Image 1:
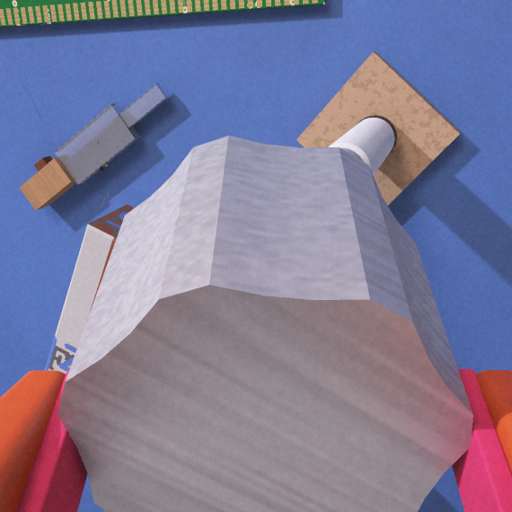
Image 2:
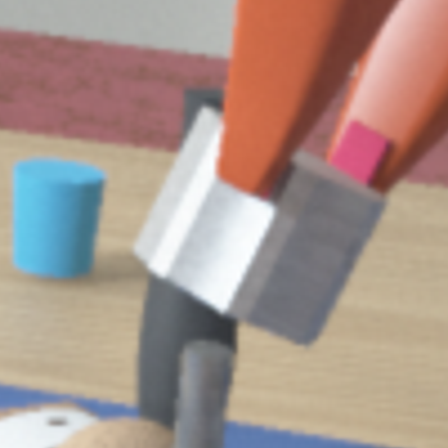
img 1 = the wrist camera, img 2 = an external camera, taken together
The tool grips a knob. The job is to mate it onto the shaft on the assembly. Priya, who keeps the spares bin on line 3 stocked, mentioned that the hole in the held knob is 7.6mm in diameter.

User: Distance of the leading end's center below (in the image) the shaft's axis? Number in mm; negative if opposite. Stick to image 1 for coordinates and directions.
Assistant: +1.9
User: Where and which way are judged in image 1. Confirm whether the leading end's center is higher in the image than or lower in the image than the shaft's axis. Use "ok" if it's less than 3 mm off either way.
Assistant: ok
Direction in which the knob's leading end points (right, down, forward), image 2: [-0.46, 0.86, 0.21]
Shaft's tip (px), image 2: [208, 349]
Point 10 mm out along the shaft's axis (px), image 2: [215, 282]
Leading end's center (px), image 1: [266, 269]
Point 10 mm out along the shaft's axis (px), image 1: [260, 257]
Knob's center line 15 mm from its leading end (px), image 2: [272, 205]
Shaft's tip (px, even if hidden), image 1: [285, 230]
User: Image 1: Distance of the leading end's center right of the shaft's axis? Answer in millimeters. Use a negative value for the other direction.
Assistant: +0.1
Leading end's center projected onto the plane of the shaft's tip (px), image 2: [220, 351]
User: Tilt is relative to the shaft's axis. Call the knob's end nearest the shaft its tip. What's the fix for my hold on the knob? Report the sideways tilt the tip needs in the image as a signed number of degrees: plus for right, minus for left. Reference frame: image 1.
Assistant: 15°
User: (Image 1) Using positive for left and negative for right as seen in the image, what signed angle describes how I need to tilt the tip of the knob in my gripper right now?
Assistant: -15°
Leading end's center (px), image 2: [225, 298]
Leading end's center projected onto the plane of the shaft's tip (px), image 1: [286, 247]
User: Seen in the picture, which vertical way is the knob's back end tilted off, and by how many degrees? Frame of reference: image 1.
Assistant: Down, 15°
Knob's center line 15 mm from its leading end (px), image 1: [265, 371]
